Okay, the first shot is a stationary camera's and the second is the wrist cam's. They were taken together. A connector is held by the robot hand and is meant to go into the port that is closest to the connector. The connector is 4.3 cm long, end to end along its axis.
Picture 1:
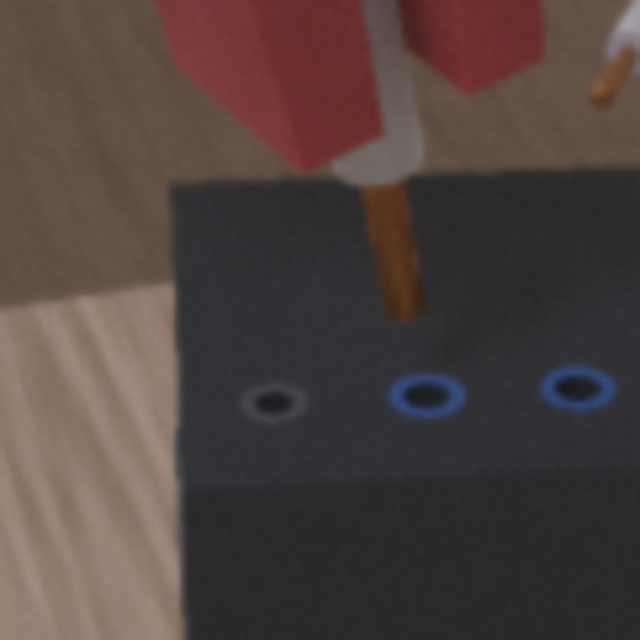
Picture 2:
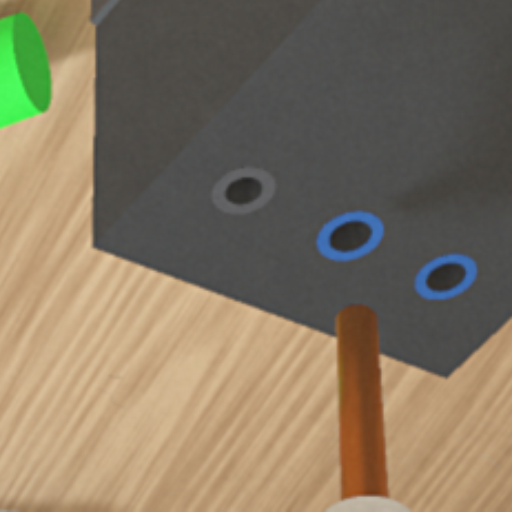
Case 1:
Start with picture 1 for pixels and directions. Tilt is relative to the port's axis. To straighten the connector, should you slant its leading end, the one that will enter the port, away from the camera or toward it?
toward
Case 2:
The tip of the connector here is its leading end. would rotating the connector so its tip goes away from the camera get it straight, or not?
no
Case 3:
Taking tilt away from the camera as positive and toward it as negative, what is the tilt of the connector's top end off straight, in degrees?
-6°
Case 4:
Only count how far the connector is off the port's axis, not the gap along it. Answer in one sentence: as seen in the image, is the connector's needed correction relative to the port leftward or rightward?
Its needed correction is rightward.
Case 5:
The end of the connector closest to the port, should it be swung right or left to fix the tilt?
It should be swung left.
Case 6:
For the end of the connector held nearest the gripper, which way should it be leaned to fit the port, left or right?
right
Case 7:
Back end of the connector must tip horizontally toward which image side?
Right
